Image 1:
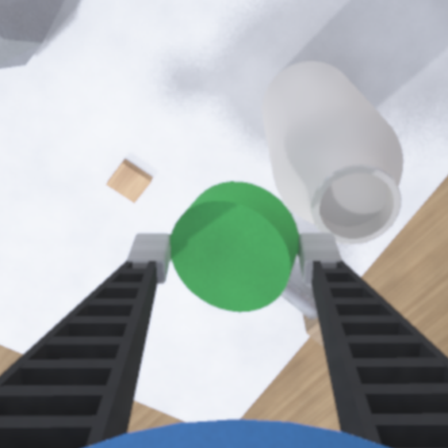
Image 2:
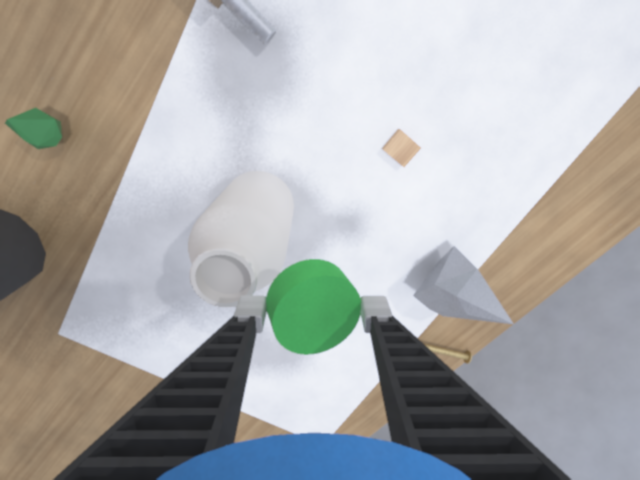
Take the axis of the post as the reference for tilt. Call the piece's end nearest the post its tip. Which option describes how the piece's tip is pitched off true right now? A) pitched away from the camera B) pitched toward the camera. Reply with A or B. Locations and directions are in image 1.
A
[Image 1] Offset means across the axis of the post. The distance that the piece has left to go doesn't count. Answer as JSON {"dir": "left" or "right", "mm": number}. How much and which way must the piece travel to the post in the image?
{"dir": "right", "mm": 40}
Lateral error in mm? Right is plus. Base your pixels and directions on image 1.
-40 mm
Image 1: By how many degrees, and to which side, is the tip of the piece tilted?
16° to the right
